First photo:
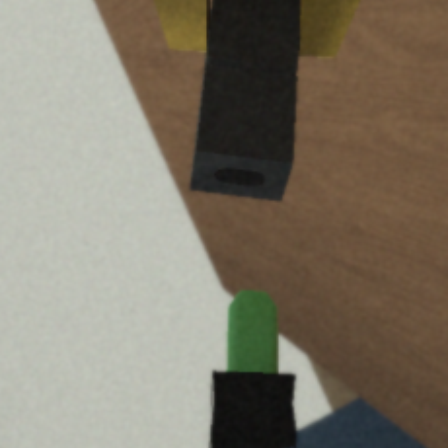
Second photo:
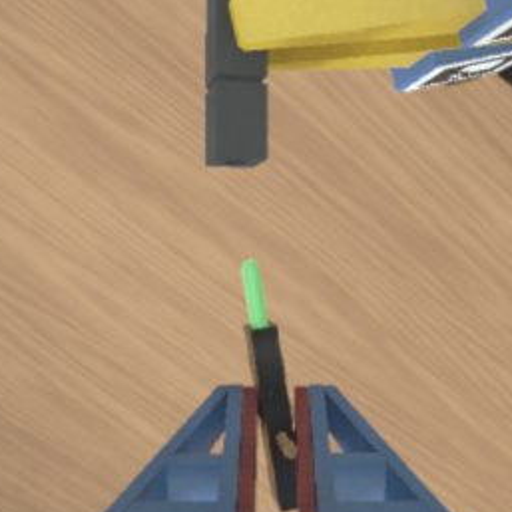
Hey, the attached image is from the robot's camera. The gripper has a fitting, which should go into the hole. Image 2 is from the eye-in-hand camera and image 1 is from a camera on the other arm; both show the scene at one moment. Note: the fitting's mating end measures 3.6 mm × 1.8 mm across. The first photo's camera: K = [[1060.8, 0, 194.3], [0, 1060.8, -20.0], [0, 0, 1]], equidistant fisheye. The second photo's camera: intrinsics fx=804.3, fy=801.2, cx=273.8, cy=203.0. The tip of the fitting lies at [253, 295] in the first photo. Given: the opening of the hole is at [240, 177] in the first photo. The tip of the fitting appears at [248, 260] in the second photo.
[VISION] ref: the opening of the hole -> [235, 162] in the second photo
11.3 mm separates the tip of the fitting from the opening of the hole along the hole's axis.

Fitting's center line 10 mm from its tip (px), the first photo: [252, 413]
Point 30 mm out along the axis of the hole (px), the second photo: [235, 425]
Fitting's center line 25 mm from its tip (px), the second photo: [283, 470]
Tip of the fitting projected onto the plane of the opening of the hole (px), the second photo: [248, 165]
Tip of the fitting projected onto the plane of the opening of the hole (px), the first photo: [262, 167]
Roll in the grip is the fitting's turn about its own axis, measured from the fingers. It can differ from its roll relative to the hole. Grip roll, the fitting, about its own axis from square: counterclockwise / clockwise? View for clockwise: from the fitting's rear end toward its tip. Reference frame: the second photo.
Clockwise
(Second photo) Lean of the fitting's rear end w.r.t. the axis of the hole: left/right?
Right
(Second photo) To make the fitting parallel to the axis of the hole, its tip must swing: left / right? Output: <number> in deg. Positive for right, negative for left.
9.5
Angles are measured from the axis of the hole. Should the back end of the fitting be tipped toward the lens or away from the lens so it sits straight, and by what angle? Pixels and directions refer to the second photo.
Toward the lens, 4.4°
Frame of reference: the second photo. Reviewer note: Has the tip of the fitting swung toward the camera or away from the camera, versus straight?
The tip has swung 4.4° toward the camera.
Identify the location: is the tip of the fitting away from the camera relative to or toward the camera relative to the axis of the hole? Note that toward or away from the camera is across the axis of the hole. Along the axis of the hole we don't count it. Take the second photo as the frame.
Away
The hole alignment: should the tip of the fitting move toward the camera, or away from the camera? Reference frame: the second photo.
Toward
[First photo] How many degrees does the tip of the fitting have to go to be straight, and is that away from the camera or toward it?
9.9°, toward the camera
